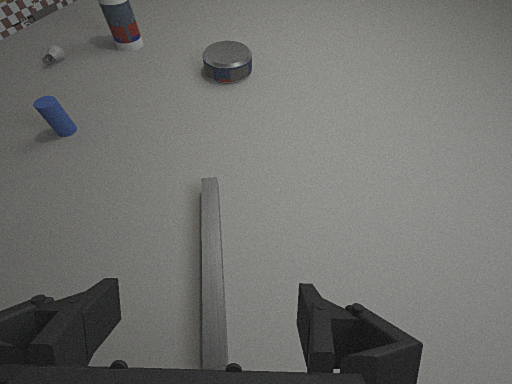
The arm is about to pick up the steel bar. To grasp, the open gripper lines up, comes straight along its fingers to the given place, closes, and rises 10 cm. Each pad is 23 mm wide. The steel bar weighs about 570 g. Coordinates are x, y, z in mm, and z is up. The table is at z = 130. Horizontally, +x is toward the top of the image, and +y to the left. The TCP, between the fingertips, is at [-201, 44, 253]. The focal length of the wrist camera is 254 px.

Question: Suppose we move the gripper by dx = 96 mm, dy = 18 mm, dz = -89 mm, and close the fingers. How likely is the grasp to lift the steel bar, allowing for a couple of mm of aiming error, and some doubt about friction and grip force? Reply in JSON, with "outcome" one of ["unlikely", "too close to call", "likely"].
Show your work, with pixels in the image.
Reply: Open fingertips: [168, 216] and [257, 218]
Their height above the table: 34 mm
Way in: clear.
Between the pads: nothing. They close 6 mm short of it.
Answer: {"outcome": "unlikely"}
